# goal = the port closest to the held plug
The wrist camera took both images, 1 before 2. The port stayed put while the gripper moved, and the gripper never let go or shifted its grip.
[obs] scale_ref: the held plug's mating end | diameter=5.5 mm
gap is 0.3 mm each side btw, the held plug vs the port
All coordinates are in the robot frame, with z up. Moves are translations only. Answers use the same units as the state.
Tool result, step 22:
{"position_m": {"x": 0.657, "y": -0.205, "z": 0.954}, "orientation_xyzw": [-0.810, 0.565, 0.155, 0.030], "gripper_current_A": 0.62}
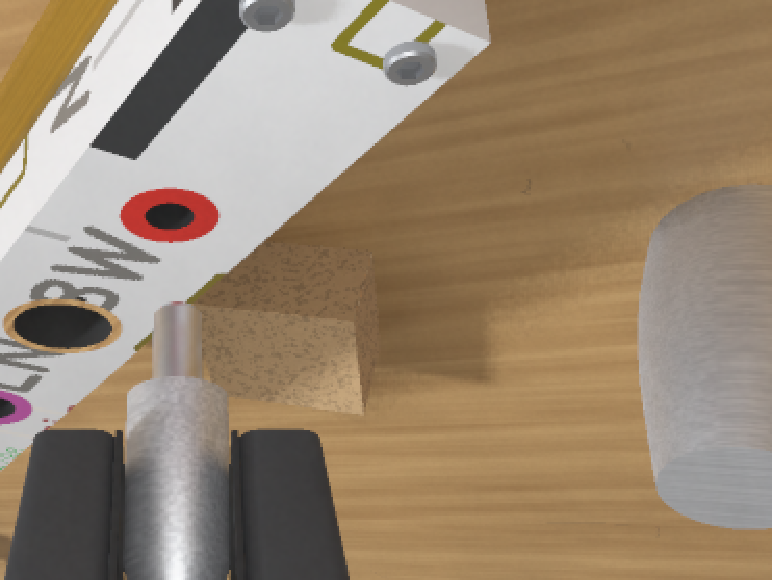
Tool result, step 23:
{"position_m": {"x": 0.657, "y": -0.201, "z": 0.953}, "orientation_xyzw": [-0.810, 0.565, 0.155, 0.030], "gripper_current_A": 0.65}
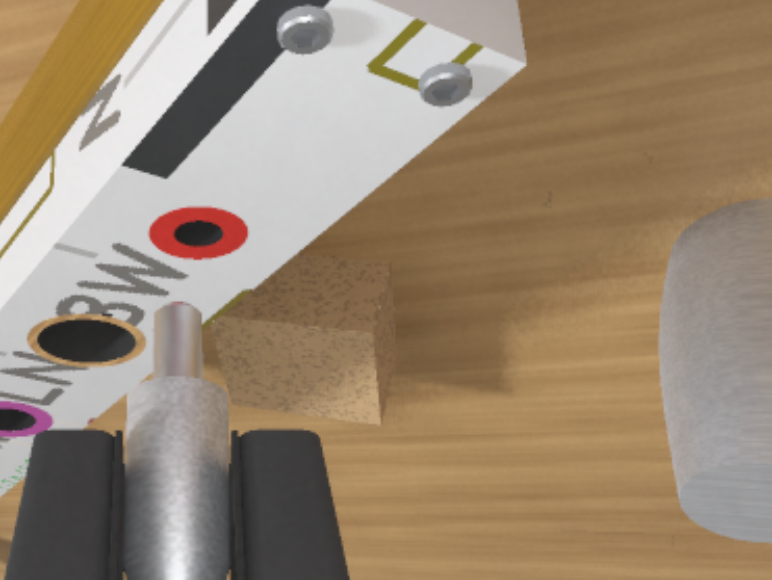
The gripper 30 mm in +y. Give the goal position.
{"x": 0.657, "y": -0.171, "z": 0.953}
